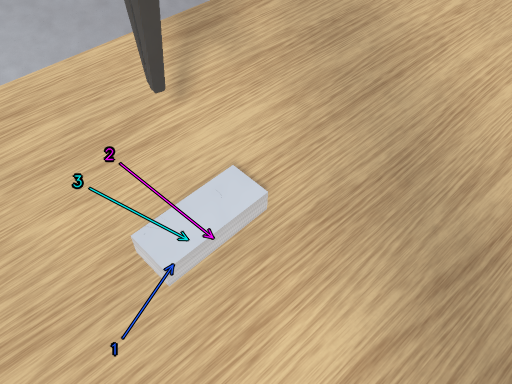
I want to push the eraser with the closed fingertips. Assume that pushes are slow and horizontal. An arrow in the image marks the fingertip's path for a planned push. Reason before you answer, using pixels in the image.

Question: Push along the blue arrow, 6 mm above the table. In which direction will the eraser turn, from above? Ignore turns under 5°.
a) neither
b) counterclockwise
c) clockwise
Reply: Center of mass: (203, 221)
Path: (122, 338) to (172, 265)
The line of the push goes through the center of mass.
That leaves almost no lever to turn it.
Answer: a
